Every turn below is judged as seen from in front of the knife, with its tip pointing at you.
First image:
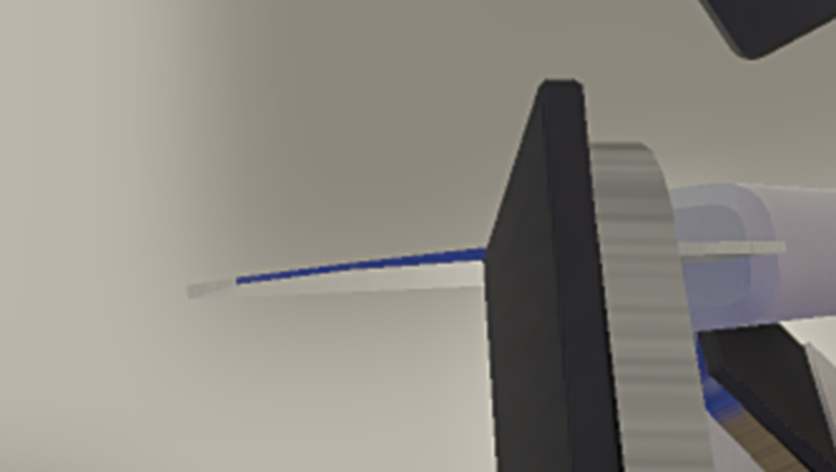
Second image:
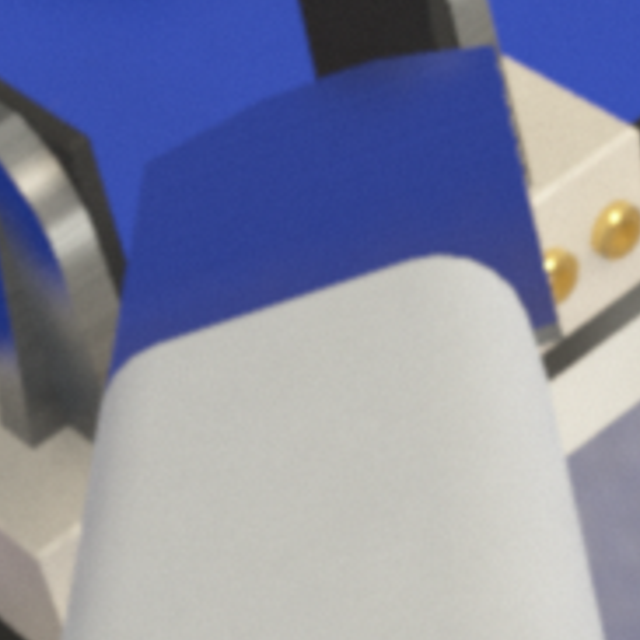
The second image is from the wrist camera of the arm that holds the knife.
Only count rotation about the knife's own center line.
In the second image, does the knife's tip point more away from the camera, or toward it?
away

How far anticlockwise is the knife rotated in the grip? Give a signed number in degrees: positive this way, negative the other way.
-20

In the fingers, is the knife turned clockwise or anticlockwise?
clockwise
